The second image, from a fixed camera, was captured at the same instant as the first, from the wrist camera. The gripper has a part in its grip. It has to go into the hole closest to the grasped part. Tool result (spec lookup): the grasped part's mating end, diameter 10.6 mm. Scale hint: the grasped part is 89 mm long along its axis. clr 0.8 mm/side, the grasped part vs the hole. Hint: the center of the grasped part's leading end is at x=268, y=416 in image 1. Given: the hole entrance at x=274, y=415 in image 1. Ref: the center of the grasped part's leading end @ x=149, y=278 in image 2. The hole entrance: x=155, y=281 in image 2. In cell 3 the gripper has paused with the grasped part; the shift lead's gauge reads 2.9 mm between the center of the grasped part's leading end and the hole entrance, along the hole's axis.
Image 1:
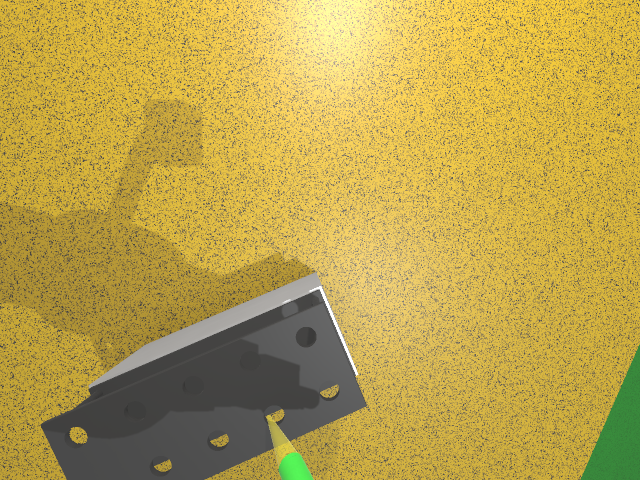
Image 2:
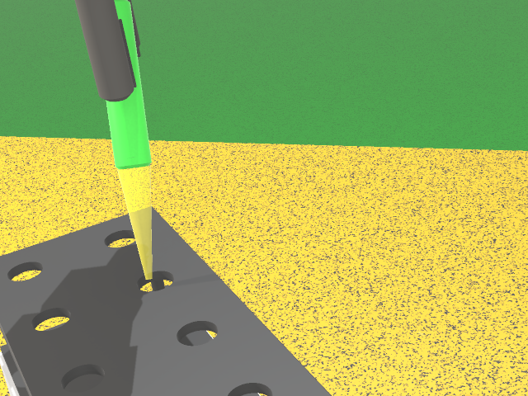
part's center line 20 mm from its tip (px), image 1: x=279, y=440
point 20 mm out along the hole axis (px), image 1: x=270, y=440
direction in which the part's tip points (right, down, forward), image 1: [-0.44, -0.04, 0.90]
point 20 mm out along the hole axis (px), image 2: x=144, y=227
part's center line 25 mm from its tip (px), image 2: x=138, y=202
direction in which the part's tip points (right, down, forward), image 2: [0.12, 0.99, 0.08]
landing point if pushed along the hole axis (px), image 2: x=150, y=286
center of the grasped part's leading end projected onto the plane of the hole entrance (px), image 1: x=269, y=413
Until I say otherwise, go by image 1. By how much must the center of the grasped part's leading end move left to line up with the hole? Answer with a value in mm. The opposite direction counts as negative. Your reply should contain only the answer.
-3
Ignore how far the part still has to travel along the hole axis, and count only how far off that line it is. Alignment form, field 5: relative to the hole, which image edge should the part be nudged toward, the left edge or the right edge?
Right edge
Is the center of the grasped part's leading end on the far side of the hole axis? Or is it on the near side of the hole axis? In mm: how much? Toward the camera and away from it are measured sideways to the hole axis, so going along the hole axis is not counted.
1 mm to the near side
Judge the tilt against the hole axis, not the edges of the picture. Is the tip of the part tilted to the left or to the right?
The tip is tilted to the left.
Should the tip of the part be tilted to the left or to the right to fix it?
The tip should be tilted to the right.
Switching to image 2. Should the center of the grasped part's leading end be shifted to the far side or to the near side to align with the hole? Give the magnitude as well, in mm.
3 mm to the far side
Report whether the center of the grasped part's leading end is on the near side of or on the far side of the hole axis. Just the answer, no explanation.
near side
